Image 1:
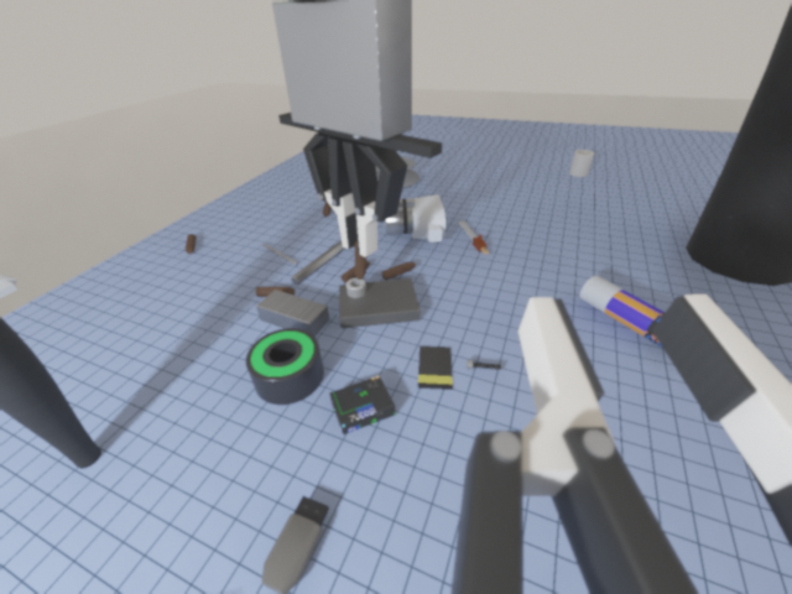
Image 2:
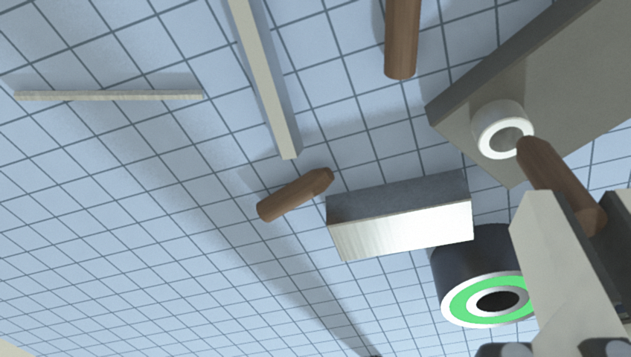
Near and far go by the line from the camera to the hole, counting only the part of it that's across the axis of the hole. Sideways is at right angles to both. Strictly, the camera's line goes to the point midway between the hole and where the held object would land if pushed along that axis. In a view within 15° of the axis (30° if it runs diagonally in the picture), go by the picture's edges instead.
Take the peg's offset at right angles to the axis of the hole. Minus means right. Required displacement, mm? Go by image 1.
4 mm
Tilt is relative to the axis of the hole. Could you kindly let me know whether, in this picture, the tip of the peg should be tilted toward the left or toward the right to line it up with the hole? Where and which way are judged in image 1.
The tip should be tilted toward the right.
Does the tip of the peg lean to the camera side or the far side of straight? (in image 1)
It leans to the camera side, by 5°.
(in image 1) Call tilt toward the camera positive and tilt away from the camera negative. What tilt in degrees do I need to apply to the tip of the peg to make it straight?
-5°
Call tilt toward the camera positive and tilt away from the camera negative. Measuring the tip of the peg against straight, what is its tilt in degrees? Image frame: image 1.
+5°
